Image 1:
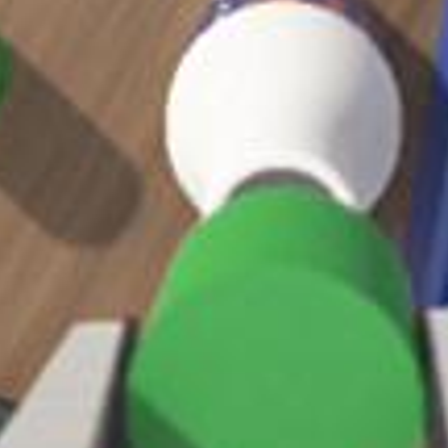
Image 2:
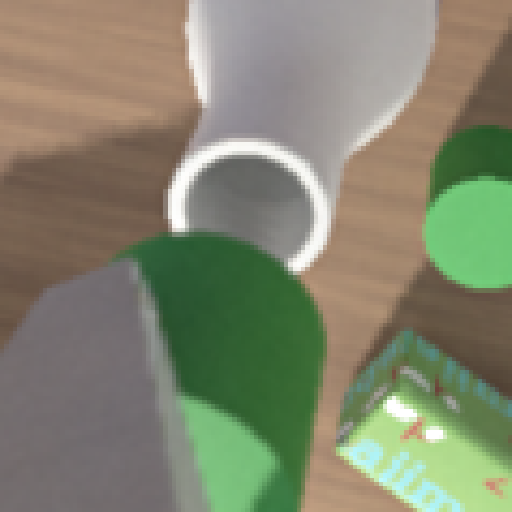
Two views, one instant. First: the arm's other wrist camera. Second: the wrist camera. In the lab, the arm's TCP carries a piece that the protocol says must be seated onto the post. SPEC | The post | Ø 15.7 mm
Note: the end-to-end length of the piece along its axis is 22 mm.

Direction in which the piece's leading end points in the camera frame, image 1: [0.05, -0.19, 0.98]
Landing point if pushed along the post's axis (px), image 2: x=246, y=207
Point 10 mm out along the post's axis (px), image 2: x=232, y=263
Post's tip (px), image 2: x=248, y=213
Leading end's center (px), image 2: x=203, y=336
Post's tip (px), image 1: x=281, y=231
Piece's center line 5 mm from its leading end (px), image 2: x=193, y=371
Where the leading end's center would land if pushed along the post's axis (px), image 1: x=287, y=231
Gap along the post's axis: 0.0236 m
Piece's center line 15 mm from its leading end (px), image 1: x=278, y=373

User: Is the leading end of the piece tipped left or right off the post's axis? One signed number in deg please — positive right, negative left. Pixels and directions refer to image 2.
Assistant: -1
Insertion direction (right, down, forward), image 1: [0.01, -0.18, 0.98]
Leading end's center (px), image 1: x=286, y=307

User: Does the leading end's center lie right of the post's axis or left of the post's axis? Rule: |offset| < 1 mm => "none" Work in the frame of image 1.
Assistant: none
